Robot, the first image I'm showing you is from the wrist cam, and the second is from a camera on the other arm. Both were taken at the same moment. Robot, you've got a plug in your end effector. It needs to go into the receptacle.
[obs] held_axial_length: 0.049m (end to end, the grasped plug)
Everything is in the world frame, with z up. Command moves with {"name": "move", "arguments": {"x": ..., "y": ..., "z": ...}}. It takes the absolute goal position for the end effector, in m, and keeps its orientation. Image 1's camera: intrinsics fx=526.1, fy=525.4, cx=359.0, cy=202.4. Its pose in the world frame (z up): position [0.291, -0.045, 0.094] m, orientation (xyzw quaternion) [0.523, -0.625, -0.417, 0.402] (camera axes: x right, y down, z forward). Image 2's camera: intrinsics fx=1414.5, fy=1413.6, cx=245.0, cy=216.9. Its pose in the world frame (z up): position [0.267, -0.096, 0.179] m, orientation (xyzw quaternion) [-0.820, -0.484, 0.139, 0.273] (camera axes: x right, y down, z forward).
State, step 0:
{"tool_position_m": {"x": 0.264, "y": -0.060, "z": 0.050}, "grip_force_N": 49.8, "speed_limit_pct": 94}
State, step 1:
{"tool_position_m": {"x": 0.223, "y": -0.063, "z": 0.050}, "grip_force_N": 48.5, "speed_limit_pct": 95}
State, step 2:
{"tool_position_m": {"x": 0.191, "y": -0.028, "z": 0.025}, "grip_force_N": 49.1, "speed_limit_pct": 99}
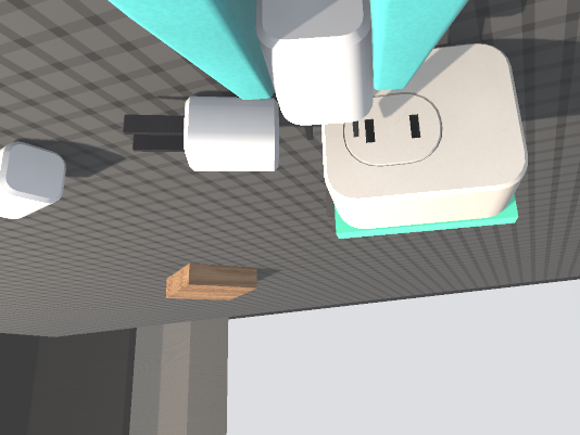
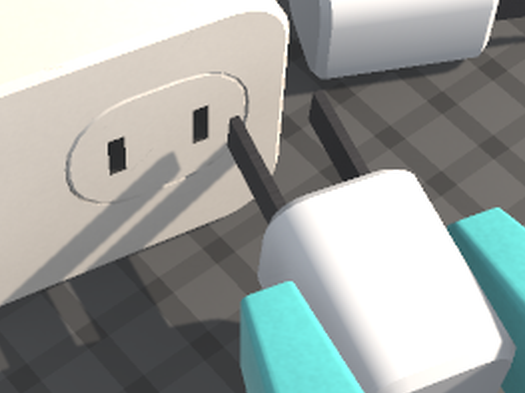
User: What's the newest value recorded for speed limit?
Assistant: 99%
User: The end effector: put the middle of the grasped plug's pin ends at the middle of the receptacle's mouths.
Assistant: {"name": "move", "arguments": {"x": 0.188, "y": -0.044, "z": 0.025}}
